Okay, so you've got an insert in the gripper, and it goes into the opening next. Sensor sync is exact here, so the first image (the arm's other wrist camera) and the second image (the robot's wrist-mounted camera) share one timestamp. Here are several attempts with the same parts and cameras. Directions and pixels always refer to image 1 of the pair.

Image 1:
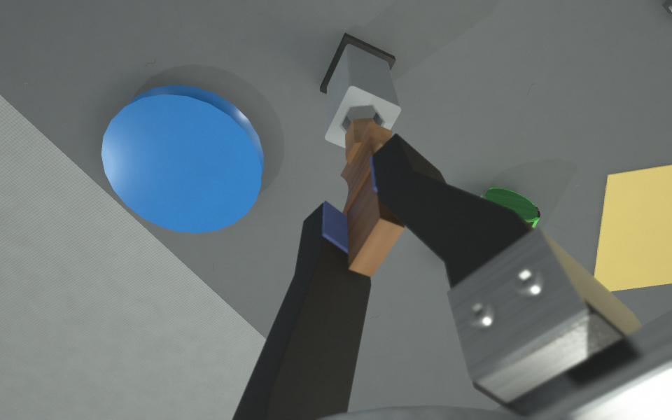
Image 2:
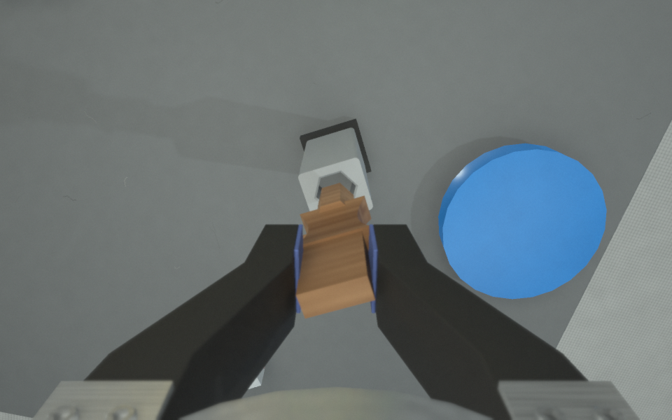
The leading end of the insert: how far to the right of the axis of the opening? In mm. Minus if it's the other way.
0

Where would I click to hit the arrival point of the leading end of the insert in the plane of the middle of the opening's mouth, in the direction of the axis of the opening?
[362, 123]

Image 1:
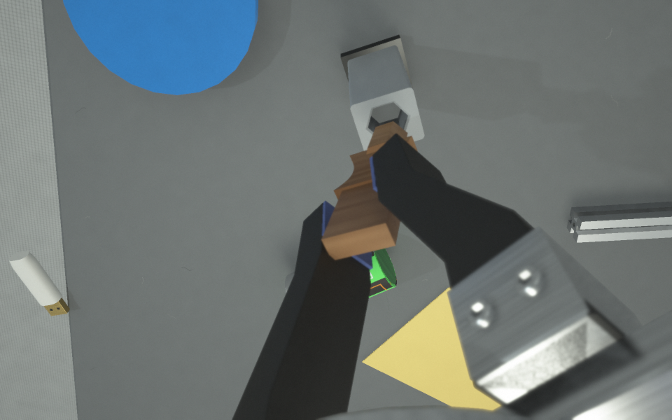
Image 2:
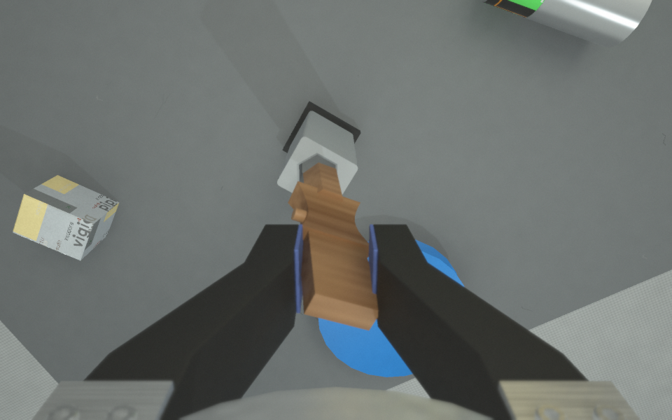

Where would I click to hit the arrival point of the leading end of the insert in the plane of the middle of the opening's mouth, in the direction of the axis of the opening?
[388, 127]

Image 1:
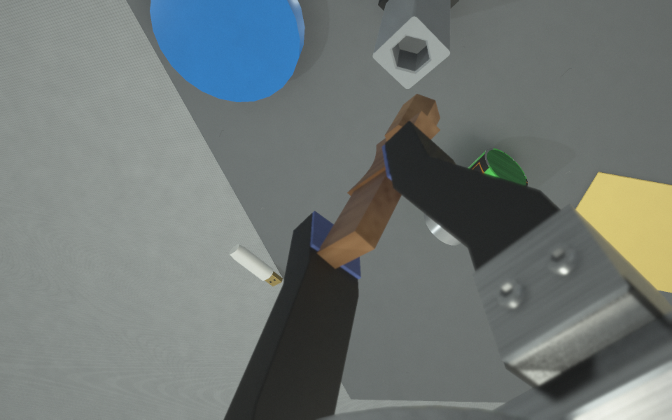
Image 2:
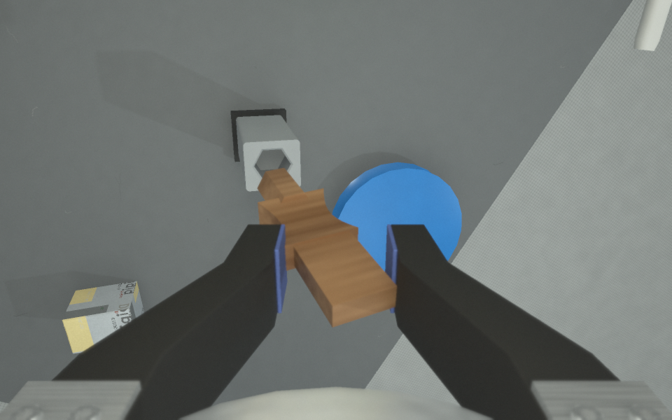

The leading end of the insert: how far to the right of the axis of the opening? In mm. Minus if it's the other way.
7

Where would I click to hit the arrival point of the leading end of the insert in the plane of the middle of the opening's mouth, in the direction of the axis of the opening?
[426, 57]

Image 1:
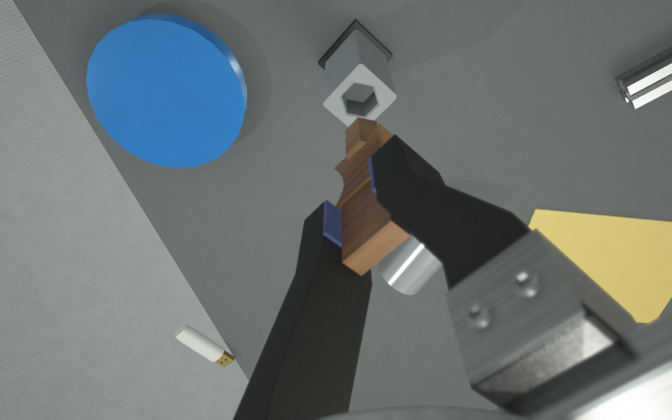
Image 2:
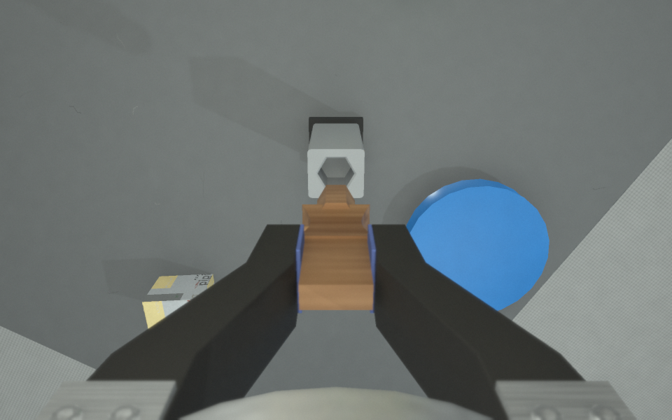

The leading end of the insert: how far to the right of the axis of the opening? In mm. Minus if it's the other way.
0

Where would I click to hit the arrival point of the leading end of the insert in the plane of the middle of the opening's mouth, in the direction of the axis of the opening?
[359, 100]

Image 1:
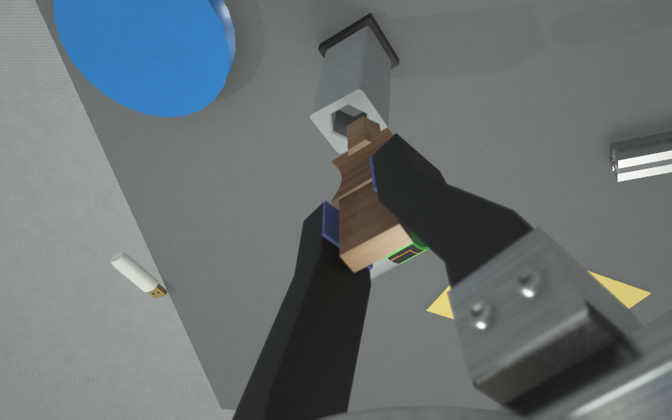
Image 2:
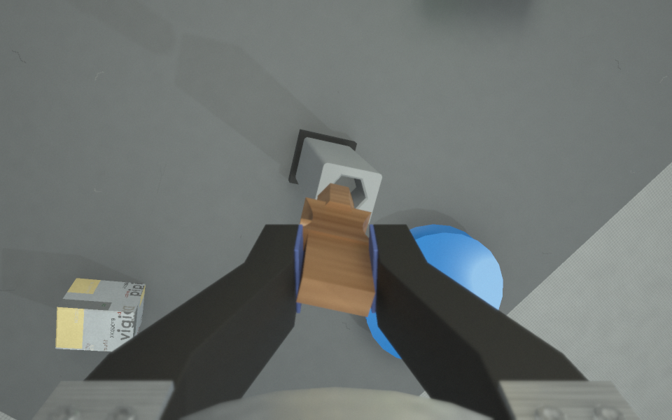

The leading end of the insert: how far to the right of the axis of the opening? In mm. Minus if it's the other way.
6

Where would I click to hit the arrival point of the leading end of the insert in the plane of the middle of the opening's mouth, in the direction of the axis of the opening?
[365, 115]
